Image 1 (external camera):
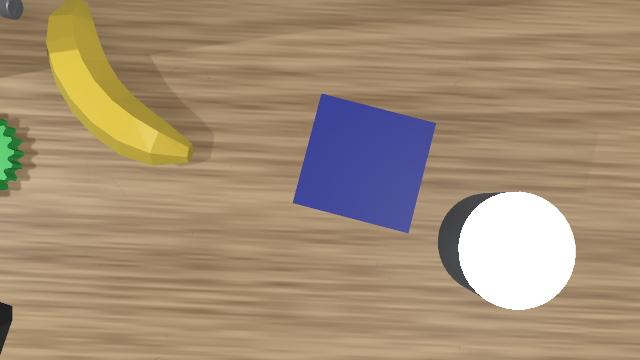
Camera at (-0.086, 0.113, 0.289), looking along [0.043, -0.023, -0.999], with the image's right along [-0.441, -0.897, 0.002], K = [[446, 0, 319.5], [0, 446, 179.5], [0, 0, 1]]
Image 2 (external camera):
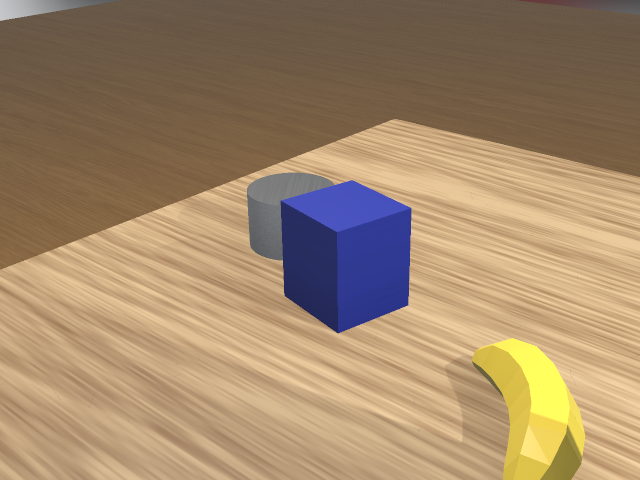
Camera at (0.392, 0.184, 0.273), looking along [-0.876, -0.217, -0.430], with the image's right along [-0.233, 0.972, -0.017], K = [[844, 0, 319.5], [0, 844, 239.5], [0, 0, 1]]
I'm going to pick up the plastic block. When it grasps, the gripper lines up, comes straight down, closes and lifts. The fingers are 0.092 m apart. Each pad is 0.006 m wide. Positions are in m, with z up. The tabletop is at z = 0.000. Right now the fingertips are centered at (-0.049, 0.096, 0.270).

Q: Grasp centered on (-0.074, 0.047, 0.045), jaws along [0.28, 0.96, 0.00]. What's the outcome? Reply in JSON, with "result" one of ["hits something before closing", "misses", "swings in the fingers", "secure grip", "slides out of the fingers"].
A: {"result": "hits something before closing"}
